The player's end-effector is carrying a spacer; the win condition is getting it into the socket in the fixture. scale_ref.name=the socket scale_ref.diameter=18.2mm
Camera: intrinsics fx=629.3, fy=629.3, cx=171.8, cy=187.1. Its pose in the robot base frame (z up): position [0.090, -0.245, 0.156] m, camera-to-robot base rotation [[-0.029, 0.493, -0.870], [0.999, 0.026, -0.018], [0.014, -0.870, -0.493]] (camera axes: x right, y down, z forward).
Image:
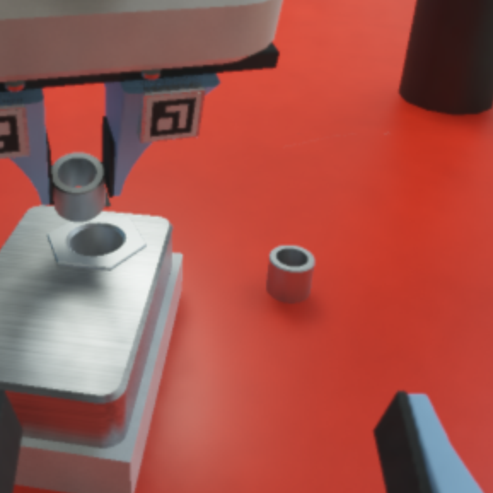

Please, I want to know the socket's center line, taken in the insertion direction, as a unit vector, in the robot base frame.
[0.00, 0.00, -1.00]

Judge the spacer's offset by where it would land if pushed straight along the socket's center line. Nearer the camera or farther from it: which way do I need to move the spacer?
Nearer the camera.

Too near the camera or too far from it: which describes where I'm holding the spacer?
Too far from it.

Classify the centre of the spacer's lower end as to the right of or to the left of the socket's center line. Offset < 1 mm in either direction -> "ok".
left

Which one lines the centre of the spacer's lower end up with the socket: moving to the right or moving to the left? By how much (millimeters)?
right, 4.7 mm

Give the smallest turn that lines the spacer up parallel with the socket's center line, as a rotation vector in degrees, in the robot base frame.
[4, -22, 0]

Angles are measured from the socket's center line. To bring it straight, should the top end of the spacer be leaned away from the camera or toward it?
Lean it 23 degrees away from the camera.

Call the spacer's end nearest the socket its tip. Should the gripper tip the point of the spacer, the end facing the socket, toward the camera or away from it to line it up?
Toward the camera

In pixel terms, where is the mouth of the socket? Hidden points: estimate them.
[96, 238]

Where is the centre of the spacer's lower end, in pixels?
[79, 201]

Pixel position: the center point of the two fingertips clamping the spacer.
[78, 187]

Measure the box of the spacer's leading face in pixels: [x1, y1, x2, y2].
[53, 181, 105, 222]

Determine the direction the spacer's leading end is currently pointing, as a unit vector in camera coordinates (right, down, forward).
[-0.07, 0.61, 0.79]

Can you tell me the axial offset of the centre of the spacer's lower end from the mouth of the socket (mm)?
12.5 mm

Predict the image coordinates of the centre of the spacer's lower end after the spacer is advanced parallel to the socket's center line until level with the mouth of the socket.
[81, 232]

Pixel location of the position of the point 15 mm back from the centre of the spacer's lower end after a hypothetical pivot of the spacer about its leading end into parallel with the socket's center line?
[76, 161]

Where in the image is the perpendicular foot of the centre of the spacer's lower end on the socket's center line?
[94, 207]
